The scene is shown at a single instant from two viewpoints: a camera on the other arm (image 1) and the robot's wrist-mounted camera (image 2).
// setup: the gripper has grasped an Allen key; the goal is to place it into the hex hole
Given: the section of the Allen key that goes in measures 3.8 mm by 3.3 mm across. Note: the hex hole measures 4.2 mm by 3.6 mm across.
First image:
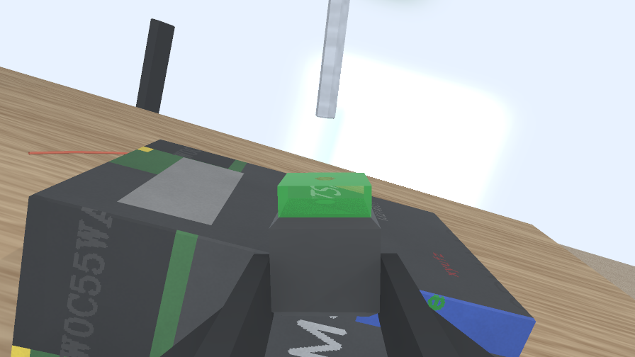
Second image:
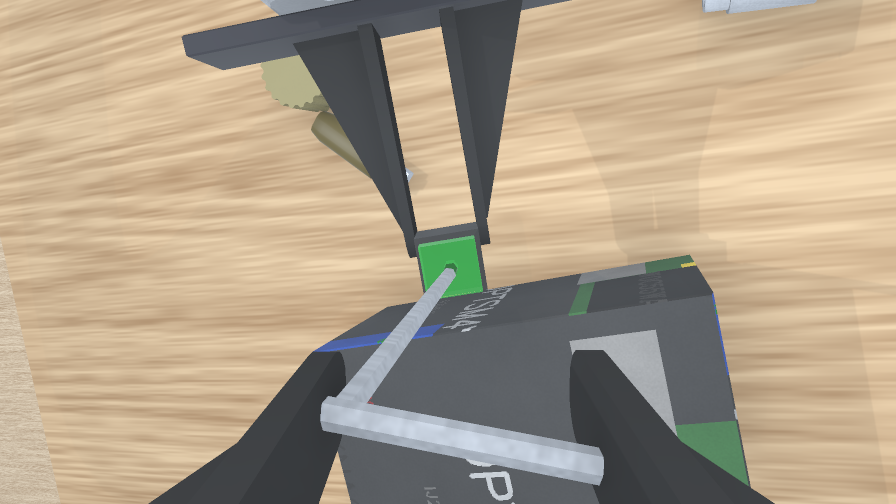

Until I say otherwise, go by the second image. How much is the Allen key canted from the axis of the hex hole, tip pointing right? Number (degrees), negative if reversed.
8
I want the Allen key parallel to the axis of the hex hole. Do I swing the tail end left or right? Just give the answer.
right
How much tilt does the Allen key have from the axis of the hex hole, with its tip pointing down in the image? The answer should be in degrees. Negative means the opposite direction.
2
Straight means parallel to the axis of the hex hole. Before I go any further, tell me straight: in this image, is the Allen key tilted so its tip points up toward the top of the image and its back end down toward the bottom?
No
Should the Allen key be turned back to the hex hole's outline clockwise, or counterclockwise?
counterclockwise
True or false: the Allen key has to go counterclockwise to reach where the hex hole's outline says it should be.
True.
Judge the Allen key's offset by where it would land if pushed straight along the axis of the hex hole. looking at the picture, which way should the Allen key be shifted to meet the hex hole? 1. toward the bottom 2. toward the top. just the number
1
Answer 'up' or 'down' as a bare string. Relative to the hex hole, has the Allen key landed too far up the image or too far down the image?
up
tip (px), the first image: [325, 117]
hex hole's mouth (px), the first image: [325, 178]
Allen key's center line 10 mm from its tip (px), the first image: [331, 60]
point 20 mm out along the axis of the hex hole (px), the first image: [324, 70]
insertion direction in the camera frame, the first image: [0.01, 0.99, 0.16]
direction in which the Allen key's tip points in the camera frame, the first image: [-0.12, 0.97, 0.22]
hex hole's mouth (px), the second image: [450, 269]
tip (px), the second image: [449, 274]
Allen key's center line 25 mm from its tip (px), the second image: [431, 296]
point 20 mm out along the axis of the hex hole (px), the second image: [449, 287]
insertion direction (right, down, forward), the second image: [0.02, -0.19, 0.98]
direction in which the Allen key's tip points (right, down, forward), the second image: [0.15, -0.15, 0.98]
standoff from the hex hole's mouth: 11.5 mm
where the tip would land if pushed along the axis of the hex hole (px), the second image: [449, 265]
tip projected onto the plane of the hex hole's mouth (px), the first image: [325, 179]
